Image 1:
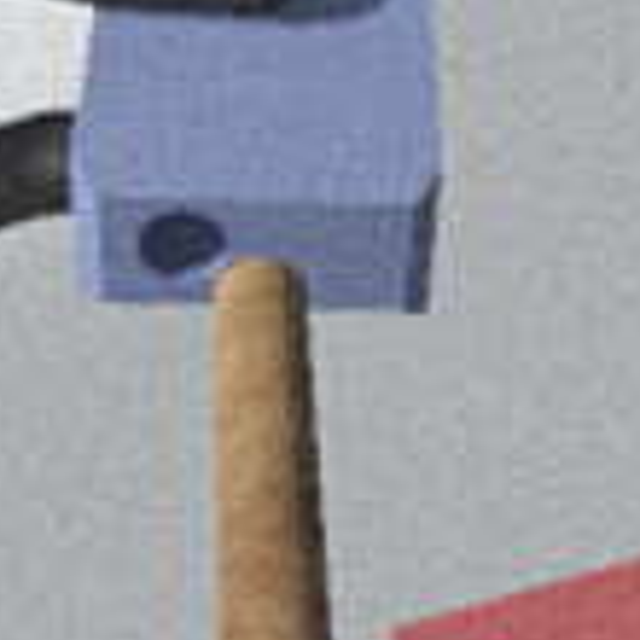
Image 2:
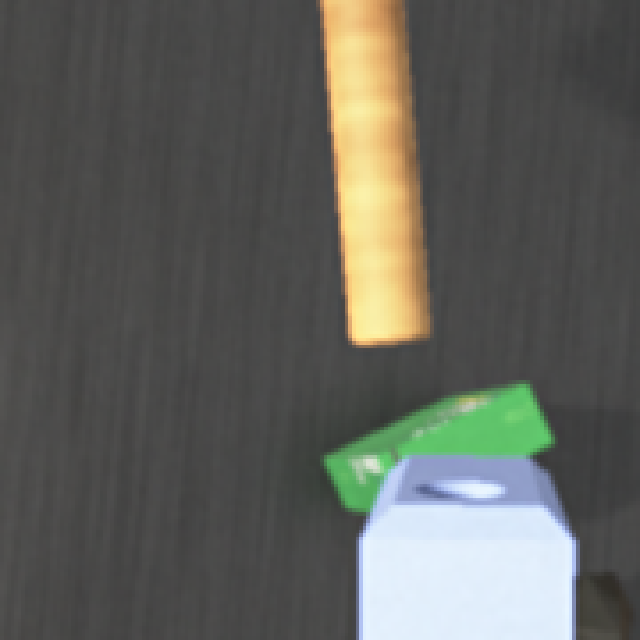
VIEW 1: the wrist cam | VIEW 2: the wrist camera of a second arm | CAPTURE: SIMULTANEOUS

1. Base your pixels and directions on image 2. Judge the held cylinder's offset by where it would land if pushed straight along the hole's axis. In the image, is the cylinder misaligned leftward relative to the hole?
Yes
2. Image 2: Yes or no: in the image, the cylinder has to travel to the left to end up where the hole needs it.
No
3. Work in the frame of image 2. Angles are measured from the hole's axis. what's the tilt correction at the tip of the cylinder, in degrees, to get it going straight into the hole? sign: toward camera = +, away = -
-3°
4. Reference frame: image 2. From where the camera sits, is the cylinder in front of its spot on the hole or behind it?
behind
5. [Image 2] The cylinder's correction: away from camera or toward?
Toward the camera.
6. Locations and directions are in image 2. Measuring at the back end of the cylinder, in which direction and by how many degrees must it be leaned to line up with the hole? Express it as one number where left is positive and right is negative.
-5°
